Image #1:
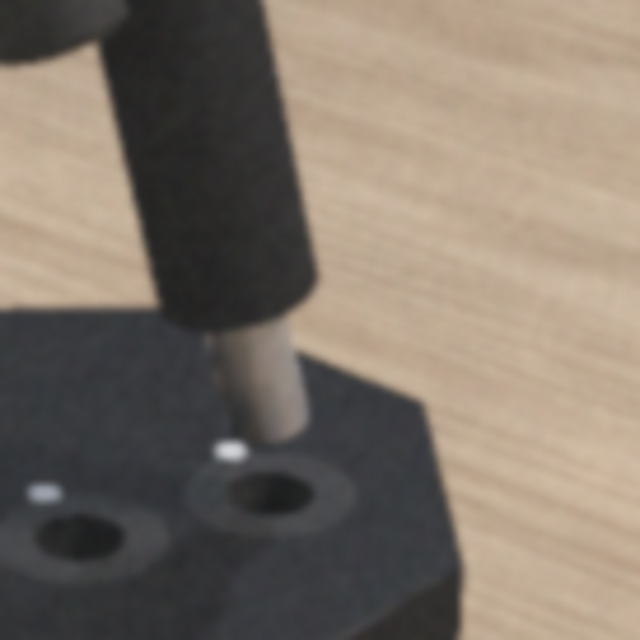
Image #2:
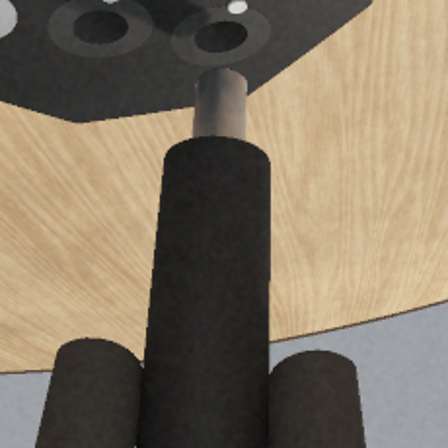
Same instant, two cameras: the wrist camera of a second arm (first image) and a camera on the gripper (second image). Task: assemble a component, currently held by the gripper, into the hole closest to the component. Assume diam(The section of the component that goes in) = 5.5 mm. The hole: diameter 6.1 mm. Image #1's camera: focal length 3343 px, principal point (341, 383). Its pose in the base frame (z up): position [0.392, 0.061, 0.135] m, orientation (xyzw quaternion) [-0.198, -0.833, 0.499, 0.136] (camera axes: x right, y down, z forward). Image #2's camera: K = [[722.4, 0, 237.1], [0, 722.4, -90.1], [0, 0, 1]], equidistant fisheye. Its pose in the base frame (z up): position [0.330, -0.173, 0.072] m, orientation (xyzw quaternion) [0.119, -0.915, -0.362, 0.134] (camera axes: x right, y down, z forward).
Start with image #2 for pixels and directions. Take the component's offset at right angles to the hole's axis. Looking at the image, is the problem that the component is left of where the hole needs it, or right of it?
It's left of it.
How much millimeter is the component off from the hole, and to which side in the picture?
0.7 mm to the left
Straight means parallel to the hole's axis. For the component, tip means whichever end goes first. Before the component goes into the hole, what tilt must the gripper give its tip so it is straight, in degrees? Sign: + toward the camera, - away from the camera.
+6°
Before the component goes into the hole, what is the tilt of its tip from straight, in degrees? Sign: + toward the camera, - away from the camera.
-6°
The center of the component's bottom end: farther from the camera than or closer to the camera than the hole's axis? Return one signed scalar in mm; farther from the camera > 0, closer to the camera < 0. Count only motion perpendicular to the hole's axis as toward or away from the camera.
+0.4
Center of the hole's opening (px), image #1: (269, 494)
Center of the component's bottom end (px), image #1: (269, 431)
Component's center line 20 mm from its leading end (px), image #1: (211, 166)
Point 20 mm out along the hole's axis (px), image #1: (275, 222)
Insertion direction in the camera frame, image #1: [-0.03, 0.88, 0.47]
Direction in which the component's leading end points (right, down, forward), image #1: [0.17, 0.84, 0.52]
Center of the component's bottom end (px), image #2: (222, 78)
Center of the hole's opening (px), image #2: (220, 36)
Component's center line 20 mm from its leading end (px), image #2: (212, 245)
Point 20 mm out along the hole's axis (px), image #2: (250, 199)
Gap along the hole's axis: 5.2 mm
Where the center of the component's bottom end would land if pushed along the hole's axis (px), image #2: (215, 39)
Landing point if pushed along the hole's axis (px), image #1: (267, 500)
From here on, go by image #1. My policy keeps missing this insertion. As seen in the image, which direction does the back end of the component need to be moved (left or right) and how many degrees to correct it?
Right, 11 degrees
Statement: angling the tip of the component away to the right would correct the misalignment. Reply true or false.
false
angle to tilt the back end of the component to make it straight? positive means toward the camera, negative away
-4°
